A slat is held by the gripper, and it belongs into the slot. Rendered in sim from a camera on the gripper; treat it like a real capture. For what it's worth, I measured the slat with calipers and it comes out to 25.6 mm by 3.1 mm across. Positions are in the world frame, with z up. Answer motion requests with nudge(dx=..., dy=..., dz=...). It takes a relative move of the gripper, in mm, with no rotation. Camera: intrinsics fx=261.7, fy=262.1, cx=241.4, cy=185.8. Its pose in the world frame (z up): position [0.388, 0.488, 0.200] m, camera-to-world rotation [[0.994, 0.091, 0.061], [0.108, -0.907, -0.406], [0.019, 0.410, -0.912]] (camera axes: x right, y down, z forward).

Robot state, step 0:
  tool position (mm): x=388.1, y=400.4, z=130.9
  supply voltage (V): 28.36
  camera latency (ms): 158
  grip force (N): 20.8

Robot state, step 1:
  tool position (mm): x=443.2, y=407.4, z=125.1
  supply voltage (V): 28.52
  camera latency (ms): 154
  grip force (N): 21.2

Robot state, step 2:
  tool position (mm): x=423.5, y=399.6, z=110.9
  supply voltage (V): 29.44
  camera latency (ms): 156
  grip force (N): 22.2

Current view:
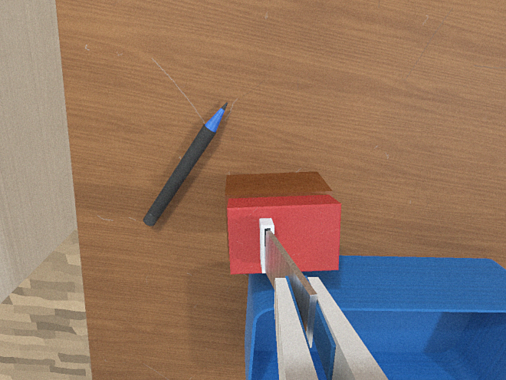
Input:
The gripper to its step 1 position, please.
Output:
nudge(dx=19.7, dy=7.8, dz=14.2)
